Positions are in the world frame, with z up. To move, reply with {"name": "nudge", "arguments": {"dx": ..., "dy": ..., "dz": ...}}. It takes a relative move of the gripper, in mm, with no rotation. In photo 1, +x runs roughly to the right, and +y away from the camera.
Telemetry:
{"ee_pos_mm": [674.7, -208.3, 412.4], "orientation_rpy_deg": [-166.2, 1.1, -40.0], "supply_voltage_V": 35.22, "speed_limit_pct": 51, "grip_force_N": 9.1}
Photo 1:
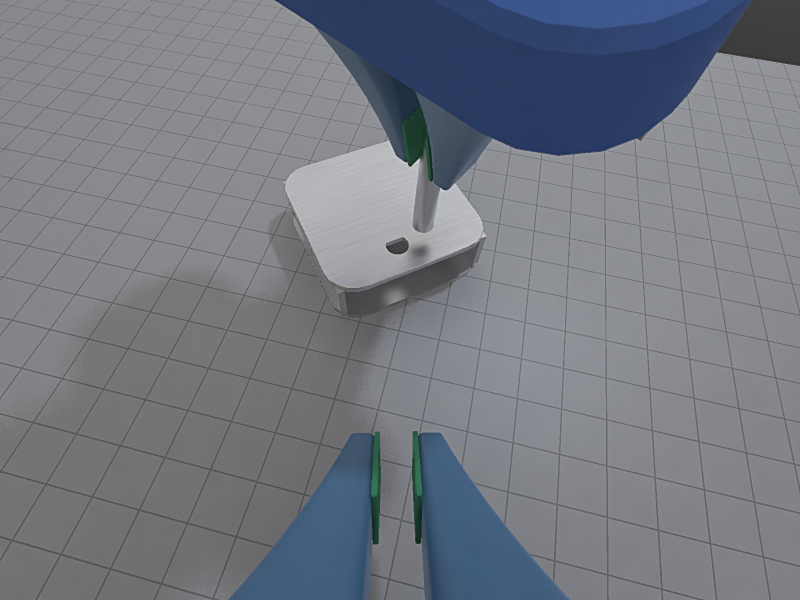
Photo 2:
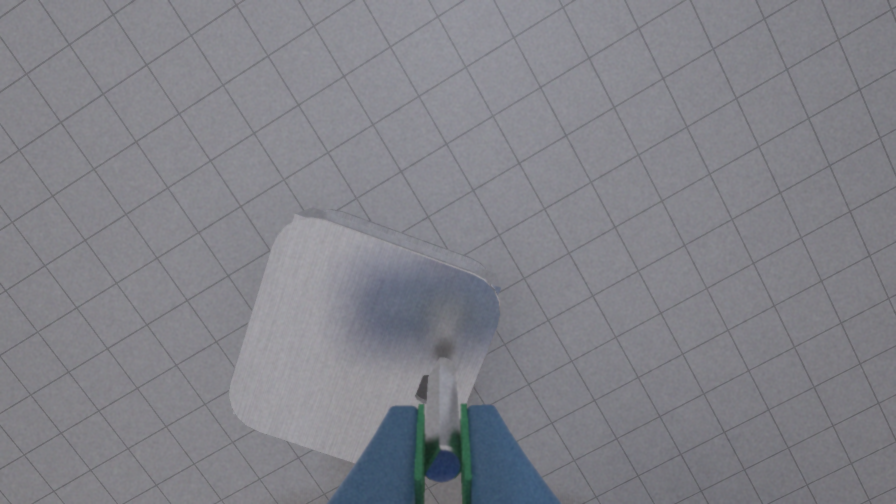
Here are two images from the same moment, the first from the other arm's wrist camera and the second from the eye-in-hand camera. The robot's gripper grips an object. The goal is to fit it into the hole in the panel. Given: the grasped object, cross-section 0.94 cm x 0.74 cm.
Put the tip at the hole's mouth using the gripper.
{"name": "nudge", "arguments": {"dx": -10.7, "dy": -5.2, "dz": -8.7}}
